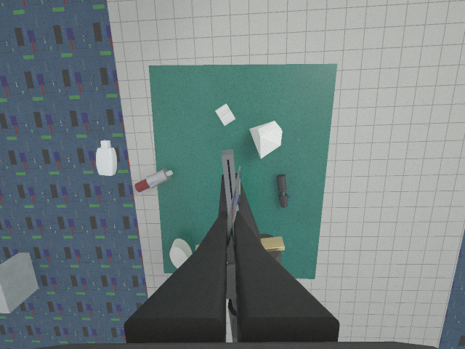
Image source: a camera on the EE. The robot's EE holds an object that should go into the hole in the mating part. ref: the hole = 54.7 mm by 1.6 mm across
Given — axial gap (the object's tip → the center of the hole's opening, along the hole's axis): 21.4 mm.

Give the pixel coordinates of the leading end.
[233, 194]
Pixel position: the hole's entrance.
[230, 186]
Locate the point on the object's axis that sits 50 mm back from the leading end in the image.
[231, 214]
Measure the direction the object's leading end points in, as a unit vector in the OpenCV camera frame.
[0.05, -0.22, 0.98]
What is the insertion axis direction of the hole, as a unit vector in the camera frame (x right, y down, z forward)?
[0.00, -0.25, 0.97]
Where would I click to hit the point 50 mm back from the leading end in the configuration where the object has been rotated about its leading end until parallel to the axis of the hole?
[234, 217]
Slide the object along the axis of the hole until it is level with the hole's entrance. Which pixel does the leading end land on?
[233, 187]
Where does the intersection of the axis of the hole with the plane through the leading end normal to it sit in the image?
[230, 193]
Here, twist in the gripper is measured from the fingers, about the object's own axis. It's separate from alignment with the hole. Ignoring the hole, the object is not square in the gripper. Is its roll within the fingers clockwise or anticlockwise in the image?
Clockwise
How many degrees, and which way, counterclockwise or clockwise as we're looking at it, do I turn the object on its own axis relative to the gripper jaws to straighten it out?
13 degrees counterclockwise
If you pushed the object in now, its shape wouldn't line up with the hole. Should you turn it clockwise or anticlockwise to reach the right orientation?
Turn it anticlockwise.
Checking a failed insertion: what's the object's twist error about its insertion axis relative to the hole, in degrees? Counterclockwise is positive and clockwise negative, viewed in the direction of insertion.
-18°
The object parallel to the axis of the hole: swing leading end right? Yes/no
no
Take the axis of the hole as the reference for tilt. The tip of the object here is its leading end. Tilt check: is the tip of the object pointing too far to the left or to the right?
right
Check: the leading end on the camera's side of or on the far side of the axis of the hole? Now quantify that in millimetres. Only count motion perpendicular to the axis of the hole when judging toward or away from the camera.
far side, 1 mm
